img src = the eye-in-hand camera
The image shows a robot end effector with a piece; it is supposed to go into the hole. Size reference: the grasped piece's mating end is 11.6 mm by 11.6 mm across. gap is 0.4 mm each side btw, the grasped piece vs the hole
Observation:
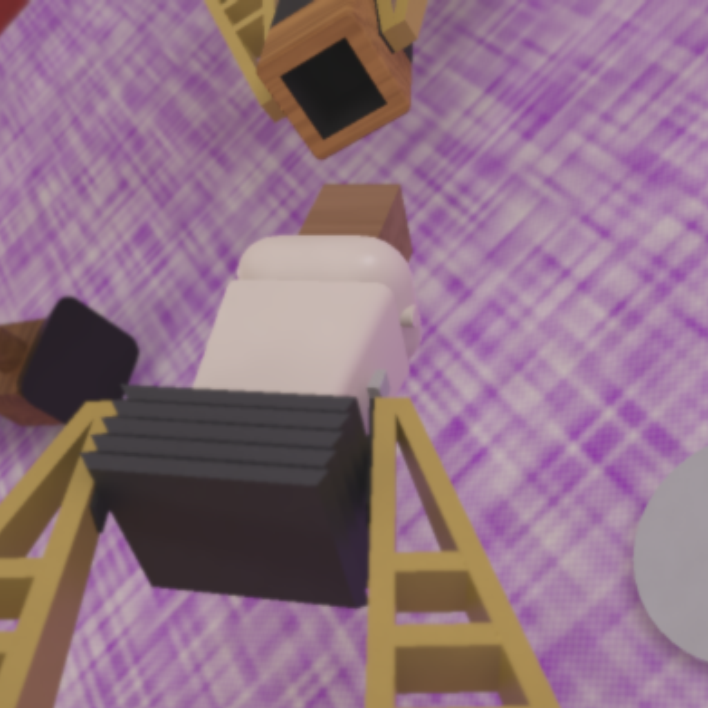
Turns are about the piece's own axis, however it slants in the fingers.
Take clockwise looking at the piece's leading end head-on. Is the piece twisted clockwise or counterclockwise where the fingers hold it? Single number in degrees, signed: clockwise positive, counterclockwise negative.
8
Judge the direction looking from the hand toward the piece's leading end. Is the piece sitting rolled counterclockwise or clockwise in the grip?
Counterclockwise
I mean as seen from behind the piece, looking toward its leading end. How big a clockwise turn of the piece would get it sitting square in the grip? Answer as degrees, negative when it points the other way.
8
